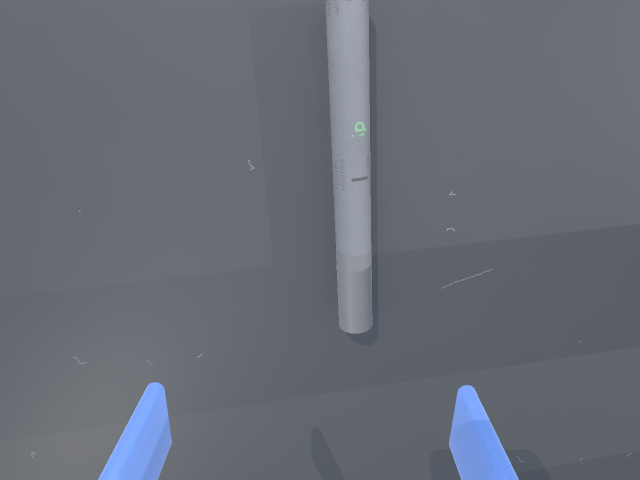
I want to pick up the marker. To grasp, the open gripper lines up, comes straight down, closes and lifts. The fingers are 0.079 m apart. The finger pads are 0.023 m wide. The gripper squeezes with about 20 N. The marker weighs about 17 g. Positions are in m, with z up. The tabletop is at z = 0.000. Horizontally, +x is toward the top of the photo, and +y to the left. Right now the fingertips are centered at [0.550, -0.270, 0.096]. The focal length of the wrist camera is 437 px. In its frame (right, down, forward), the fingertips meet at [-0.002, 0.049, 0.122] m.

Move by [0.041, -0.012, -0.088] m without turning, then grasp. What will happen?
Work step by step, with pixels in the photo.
Open fingertips: [249, 186] and [431, 189]
Their height above the table: 0.008 m
Way in: clear.
The fingers overlap it by 0.009 m from their tips.
Width at the pads: 0.015 m
Once gripped, the pads press on it about 5° from head-on.
Weight: about 17 g
Center of mass: [351, 185], 0.001 m horizontally from the middle of where it's gripped
The pads can hold that.
Answer: It's held firmly, and lifts cleanly.

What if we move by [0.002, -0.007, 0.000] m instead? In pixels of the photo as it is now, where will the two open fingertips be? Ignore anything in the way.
[195, 407] and [478, 410]

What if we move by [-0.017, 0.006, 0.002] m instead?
[152, 464] and [425, 466]

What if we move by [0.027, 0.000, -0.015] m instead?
[173, 299] and [447, 302]

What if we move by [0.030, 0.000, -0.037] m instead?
[192, 260] and [430, 263]

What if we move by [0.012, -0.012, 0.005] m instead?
[204, 388] and [508, 390]

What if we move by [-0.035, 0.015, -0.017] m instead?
[155, 456] and [384, 457]

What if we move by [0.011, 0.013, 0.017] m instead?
[82, 432] and [421, 434]
